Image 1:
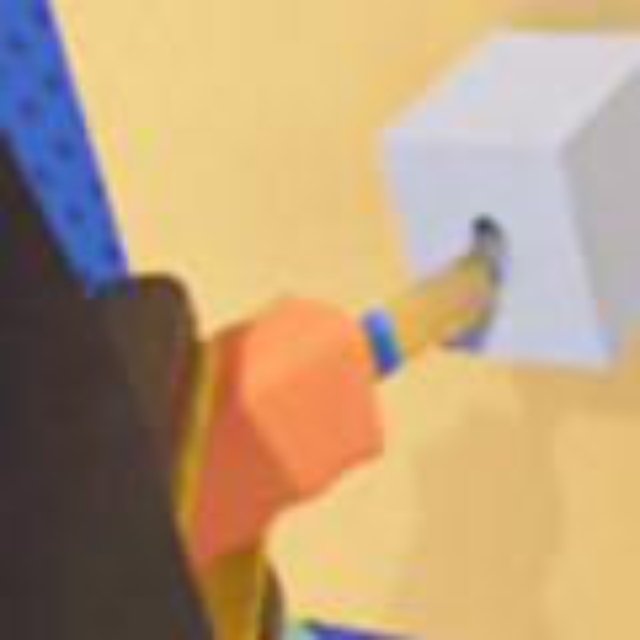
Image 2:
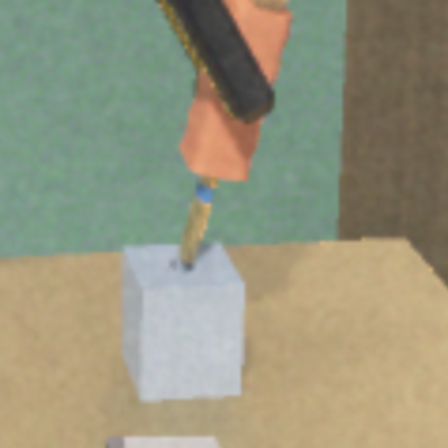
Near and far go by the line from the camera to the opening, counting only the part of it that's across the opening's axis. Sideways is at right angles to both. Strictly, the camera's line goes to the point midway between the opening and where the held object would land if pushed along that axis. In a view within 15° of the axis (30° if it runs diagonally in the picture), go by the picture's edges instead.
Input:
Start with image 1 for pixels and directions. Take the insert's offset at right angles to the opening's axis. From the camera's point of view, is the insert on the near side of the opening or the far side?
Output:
The far side.
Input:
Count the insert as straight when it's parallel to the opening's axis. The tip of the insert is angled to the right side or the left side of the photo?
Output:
It is angled to the right side.
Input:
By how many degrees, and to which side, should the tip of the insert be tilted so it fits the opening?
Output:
12° to the left
